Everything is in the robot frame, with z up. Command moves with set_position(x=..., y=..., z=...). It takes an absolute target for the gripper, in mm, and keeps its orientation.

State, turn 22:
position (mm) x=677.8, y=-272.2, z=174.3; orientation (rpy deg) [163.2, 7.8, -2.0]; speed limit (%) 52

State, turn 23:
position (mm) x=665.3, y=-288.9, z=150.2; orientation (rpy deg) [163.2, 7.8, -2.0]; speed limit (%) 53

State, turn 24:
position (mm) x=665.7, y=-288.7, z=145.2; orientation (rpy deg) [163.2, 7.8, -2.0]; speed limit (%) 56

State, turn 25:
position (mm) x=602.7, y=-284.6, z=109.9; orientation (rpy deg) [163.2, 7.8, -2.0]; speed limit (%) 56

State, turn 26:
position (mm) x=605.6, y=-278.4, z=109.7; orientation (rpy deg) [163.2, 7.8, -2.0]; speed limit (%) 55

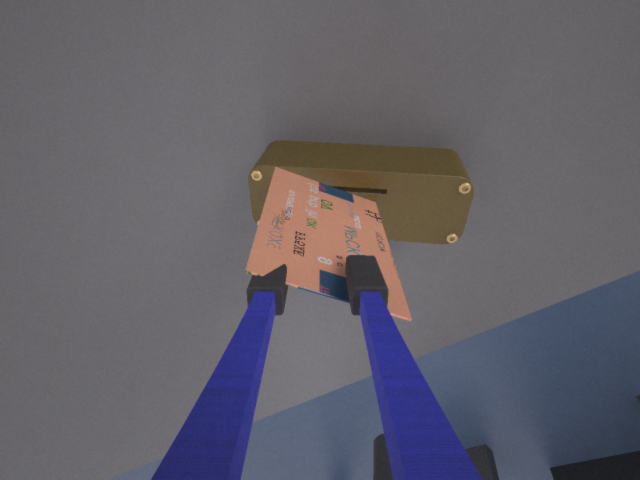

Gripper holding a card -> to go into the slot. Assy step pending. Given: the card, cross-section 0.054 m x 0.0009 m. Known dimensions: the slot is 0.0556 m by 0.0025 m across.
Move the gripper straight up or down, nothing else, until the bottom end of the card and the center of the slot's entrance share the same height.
set_position(x=605.6, y=-278.4, z=105.6)
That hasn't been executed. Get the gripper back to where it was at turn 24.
set_position(x=665.7, y=-288.7, z=145.2)
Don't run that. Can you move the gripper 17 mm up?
set_position(x=605.6, y=-278.4, z=126.7)
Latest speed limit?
55%
